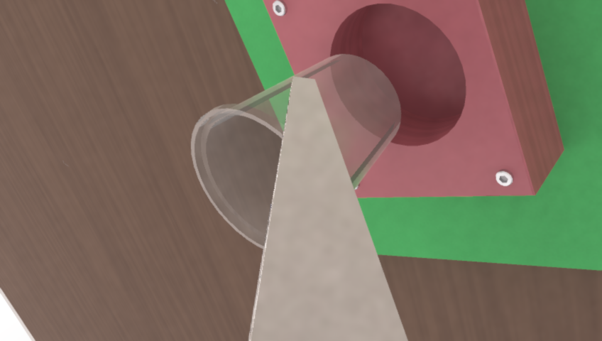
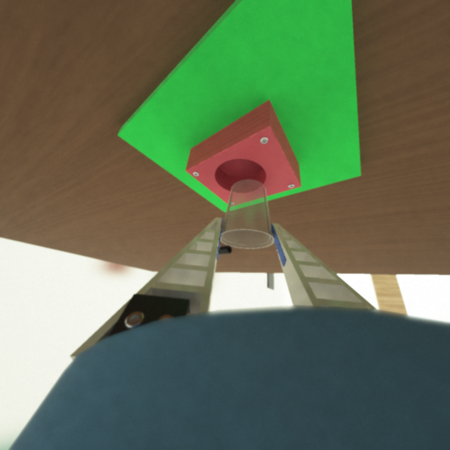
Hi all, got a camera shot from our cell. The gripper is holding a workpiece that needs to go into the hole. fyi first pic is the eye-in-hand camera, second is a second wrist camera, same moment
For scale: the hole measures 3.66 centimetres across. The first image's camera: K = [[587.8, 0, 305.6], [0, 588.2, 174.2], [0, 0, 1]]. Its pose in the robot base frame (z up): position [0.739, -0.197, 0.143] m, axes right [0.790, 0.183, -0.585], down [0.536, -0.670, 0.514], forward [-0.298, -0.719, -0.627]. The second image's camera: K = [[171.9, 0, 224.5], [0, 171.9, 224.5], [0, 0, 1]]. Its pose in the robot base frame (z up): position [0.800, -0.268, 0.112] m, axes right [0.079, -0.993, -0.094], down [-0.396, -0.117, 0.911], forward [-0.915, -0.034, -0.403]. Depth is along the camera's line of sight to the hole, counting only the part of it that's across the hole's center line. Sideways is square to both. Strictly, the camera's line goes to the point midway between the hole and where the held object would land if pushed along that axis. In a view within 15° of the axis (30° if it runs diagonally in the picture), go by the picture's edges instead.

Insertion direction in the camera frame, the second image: [0.09, -0.91, 0.40]
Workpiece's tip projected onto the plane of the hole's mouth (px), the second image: [248, 183]
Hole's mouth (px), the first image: [393, 78]
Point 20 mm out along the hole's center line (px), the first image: [348, 116]

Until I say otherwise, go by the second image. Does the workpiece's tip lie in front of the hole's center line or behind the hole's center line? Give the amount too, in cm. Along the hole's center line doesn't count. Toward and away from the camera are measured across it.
Behind, 0.60 cm

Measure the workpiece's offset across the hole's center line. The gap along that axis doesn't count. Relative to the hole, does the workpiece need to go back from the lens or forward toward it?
Forward toward the lens, 6.0 mm.
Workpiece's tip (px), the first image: [354, 102]
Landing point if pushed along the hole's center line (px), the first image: [368, 91]
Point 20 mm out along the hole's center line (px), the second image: [238, 202]
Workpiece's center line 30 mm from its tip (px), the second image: [246, 228]
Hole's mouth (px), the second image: [240, 178]

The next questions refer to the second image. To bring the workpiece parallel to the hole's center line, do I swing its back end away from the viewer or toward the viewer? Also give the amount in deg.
Away, 1°
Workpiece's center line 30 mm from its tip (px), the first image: [280, 165]

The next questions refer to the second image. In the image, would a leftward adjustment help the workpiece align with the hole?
Yes
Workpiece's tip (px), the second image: [248, 190]
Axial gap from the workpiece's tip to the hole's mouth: 0.63 cm

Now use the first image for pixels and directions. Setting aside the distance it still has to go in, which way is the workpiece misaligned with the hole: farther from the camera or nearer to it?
Farther

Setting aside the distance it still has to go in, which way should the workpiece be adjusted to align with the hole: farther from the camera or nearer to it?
Nearer
